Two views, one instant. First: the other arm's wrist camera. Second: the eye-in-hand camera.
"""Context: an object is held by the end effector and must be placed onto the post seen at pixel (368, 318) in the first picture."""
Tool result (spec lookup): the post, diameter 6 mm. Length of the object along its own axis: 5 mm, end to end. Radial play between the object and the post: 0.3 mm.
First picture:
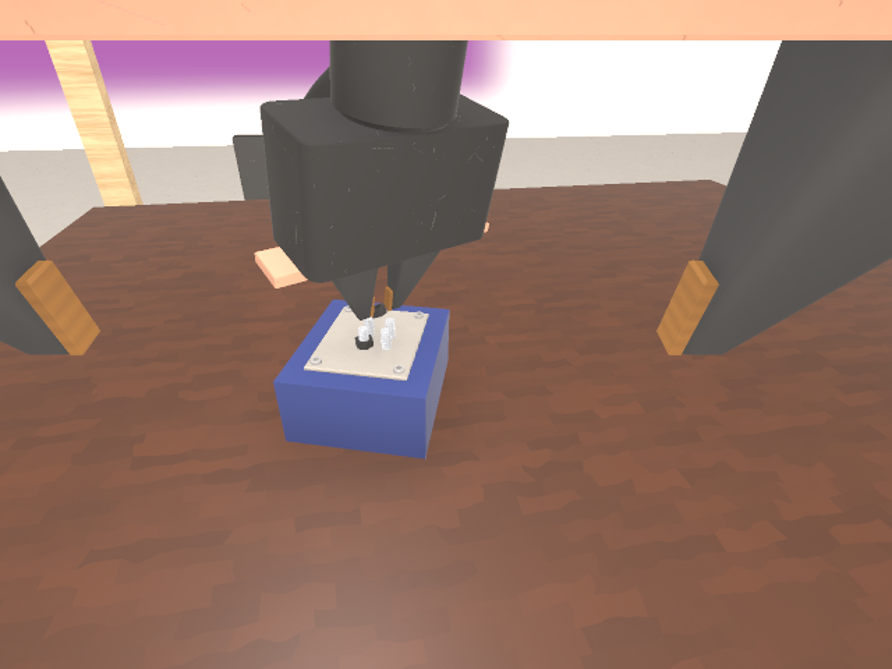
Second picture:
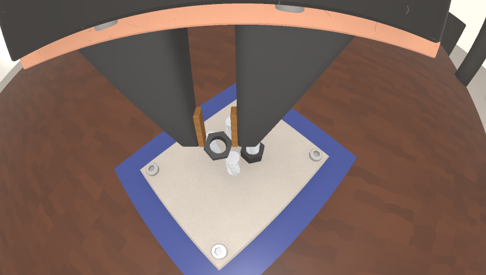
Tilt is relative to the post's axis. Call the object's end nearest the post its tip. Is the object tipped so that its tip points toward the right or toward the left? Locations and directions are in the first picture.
Its tip points toward the right.
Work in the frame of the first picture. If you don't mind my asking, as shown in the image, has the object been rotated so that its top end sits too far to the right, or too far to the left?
Its top end sits 18° too far to the left.
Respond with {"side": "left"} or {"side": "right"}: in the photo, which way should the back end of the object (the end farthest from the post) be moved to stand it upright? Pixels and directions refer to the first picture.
{"side": "right"}
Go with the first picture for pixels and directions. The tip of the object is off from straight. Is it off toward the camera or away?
toward
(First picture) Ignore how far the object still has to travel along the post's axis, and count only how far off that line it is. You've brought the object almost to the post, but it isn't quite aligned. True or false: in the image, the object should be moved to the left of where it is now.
True
